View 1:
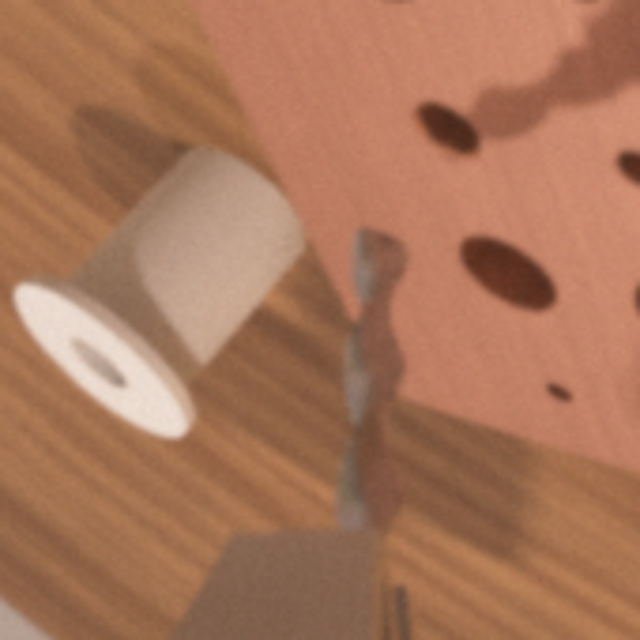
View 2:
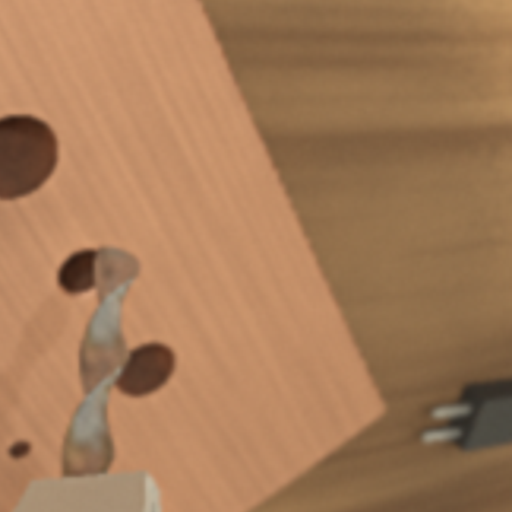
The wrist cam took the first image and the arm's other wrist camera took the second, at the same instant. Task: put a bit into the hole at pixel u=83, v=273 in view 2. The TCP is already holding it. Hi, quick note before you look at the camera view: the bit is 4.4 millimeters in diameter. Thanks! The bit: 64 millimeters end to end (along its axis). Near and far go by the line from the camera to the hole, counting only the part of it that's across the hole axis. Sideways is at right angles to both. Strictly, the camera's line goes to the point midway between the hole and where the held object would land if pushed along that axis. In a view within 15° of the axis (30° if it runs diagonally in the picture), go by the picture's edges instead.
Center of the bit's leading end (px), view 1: (381, 241)
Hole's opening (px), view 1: (447, 131)
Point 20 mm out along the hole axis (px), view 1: (294, 319)
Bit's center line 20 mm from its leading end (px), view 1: (371, 448)
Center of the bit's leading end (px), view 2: (119, 256)
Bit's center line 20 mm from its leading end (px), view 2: (93, 419)
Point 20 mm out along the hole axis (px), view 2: (169, 383)
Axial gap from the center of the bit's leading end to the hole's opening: 7.6 mm
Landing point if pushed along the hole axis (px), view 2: (89, 218)
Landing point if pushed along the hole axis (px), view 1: (433, 174)
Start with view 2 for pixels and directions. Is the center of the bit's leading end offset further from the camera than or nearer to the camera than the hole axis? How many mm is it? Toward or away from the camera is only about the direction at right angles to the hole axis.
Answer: Nearer, 5.3 mm
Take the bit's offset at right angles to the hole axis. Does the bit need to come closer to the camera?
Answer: No.
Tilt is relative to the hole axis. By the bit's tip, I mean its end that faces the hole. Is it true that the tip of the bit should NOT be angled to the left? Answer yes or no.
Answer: no
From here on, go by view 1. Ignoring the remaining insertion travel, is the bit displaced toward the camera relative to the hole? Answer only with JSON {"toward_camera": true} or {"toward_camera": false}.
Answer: {"toward_camera": false}
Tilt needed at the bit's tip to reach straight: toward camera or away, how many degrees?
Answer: Toward, 23.0°
